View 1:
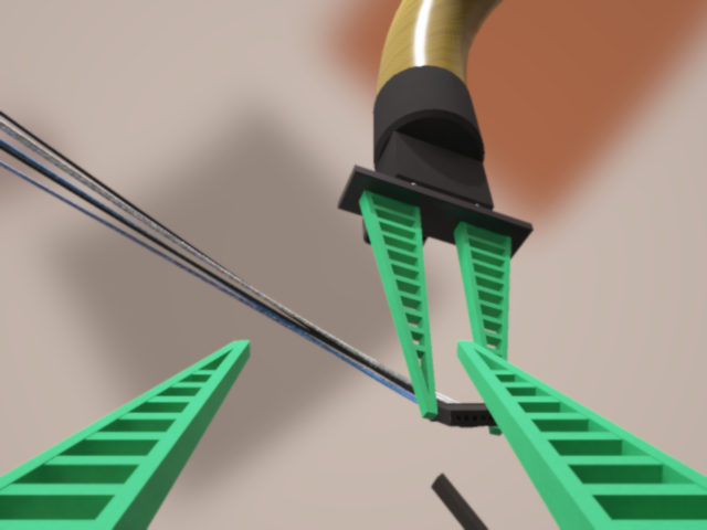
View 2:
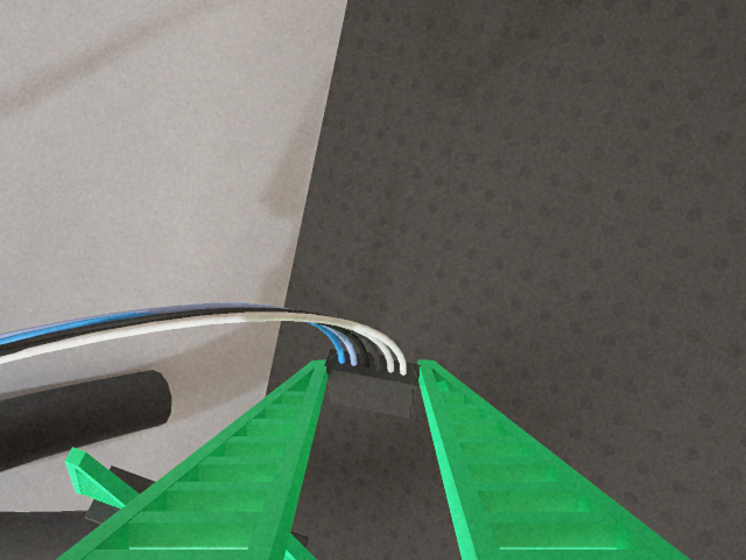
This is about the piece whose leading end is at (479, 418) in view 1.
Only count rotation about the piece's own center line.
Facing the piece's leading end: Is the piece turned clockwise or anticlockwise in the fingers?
Anticlockwise
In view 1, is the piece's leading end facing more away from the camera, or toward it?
Toward
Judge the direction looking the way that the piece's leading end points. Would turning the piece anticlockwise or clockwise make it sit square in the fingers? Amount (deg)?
13° anticlockwise
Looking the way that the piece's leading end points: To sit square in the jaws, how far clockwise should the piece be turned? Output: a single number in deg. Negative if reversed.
-13
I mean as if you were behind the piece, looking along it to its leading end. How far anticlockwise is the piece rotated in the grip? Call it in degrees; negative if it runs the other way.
-13
